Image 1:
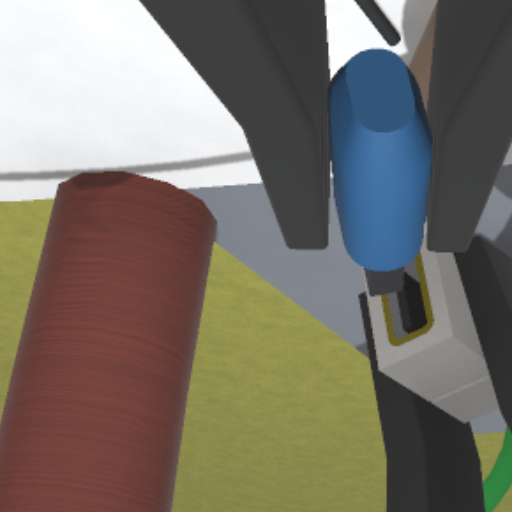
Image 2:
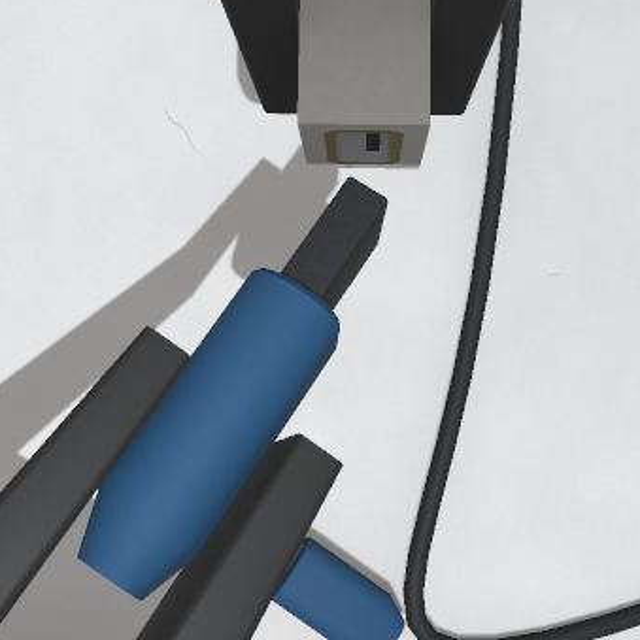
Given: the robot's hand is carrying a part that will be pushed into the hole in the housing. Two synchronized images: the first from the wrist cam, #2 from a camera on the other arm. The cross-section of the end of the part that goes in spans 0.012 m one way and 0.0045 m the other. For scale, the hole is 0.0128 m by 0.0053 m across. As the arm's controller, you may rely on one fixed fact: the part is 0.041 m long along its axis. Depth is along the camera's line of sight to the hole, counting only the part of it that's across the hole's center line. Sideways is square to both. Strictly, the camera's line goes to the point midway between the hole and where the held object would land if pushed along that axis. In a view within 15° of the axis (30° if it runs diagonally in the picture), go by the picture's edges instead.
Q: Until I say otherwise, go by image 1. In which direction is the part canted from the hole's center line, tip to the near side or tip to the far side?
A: far side

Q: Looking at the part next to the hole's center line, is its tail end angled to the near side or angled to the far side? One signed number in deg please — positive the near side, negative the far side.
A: 30

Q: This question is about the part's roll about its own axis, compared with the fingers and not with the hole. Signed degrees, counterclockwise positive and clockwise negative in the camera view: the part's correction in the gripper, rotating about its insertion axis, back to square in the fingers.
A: -13°

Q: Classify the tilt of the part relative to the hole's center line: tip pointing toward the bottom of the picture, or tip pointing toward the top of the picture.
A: down

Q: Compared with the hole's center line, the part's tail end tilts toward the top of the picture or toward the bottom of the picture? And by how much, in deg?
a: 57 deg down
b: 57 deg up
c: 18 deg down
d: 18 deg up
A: d

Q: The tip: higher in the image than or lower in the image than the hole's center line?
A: higher

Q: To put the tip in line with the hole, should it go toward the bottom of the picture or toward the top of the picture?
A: down

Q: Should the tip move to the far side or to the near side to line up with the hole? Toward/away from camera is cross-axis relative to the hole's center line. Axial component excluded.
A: near side

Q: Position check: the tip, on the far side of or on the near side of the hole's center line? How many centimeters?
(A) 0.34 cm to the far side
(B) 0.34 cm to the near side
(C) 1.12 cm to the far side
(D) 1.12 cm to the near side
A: A
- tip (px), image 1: (377, 253)
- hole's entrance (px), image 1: (404, 293)
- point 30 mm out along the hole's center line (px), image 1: (264, 189)
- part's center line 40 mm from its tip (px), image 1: (380, 94)
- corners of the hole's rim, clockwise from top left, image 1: (381, 264), (413, 248), (428, 325), (395, 340)
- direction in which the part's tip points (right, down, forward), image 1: [-0.04, 0.34, 0.94]
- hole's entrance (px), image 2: (363, 148)
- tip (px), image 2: (364, 210)
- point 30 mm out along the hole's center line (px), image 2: (360, 468)
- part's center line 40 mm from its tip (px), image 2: (116, 570)
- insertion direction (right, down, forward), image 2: [0.01, -0.98, 0.18]
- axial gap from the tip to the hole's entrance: 0.54 cm
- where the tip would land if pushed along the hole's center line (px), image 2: (365, 157)
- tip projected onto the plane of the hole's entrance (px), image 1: (398, 270)
